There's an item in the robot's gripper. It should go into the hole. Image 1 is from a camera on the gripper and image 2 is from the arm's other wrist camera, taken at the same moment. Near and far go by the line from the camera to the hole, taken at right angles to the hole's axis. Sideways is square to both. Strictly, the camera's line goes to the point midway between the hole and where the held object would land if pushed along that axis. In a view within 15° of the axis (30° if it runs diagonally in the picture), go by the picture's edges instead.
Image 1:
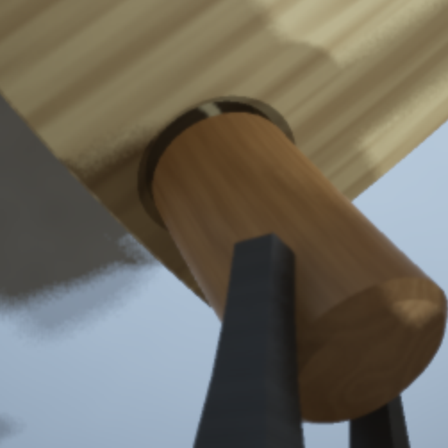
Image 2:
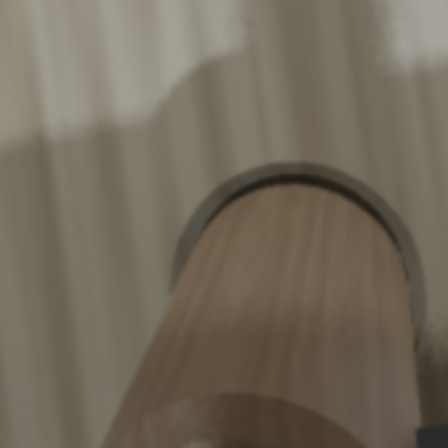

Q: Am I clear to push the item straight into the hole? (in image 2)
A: Yes. It's lined up and straight, so slide it straight in.

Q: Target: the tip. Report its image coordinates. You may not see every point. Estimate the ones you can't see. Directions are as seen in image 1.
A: (220, 171)

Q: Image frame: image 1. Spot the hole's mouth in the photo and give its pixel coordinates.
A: (219, 171)

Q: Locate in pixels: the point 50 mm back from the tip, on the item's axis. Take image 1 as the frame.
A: (371, 364)

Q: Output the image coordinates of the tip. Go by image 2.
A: (296, 292)

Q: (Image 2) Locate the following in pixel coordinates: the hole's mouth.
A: (296, 292)

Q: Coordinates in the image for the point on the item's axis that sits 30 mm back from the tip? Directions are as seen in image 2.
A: (271, 436)

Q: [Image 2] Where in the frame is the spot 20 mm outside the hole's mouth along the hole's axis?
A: (281, 378)

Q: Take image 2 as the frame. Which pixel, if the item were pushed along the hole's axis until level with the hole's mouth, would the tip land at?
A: (297, 291)

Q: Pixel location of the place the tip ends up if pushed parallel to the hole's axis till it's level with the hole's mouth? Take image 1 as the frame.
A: (219, 171)
